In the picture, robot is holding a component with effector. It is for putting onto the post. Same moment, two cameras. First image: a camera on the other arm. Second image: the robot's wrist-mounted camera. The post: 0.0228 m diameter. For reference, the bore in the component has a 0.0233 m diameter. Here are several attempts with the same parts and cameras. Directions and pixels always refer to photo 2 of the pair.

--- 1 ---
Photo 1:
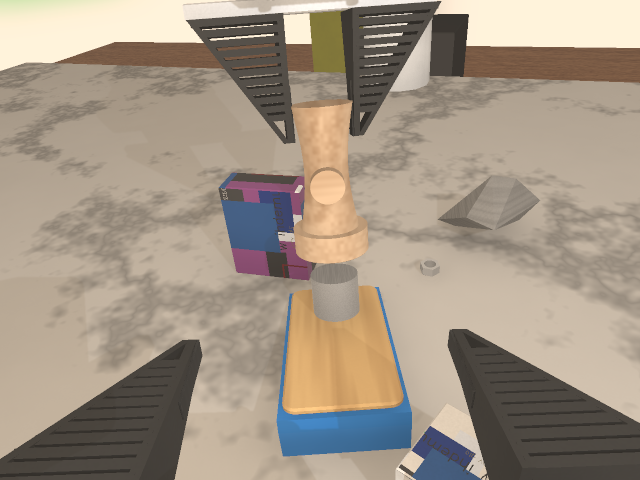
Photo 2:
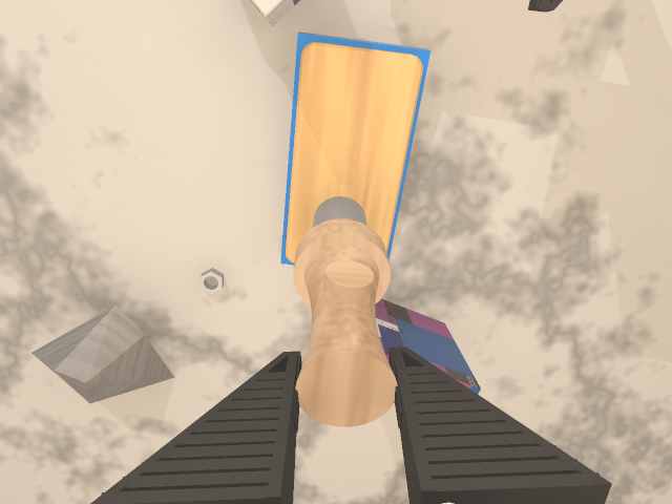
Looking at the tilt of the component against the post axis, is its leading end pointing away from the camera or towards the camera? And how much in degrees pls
0°
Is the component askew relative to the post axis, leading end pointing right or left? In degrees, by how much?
0°
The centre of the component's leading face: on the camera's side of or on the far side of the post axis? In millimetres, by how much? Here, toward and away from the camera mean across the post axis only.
0.0 mm
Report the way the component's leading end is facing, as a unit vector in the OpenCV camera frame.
[-0.02, -0.50, 0.87]

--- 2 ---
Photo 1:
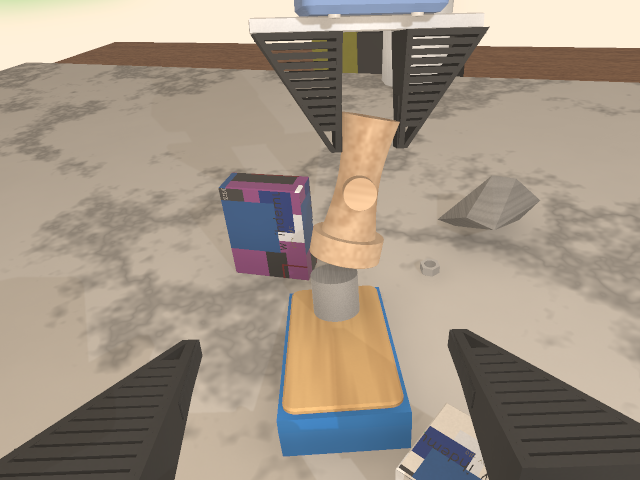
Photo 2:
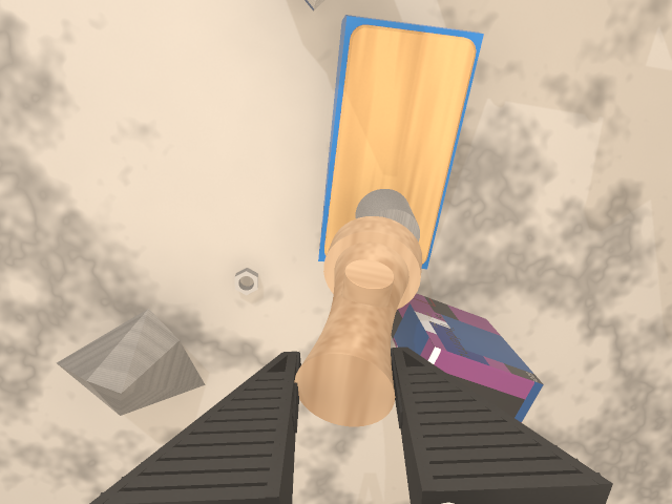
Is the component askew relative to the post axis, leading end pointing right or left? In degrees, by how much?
right, 14°
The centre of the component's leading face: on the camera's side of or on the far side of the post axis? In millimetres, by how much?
far side, 2.8 mm
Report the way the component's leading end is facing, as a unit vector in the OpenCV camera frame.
[0.18, -0.52, 0.84]
